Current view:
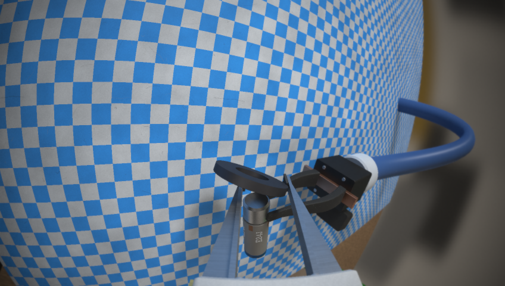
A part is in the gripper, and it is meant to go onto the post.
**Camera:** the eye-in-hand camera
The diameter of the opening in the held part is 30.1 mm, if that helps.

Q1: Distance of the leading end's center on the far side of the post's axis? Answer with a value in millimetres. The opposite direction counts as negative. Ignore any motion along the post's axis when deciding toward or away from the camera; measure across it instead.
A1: +0.3
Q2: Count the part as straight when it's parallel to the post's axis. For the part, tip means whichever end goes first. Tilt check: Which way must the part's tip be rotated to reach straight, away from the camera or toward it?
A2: The tip must be rotated 29° away from the camera.
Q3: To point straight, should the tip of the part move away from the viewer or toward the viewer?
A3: away
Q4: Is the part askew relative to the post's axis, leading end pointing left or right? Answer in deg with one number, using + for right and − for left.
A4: -20
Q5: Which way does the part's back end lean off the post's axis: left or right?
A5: Right
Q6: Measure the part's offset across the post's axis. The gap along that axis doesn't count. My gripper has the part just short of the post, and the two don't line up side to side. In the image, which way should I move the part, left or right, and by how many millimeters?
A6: Right, 6.1 mm
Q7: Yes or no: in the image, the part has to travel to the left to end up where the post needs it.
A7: No
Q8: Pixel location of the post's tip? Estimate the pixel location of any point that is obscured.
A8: (256, 200)
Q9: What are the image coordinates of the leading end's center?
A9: (249, 181)
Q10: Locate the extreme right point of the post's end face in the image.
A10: (268, 199)
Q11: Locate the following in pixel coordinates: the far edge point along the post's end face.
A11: (256, 192)
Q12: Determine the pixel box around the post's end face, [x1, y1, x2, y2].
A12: [244, 192, 268, 208]
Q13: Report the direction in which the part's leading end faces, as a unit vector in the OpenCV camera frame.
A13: [-0.34, 0.94, 0.00]
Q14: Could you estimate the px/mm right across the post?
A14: 1.1
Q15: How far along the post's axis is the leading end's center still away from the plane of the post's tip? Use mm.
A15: 21.4 mm
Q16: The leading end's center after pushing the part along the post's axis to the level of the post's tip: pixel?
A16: (249, 199)
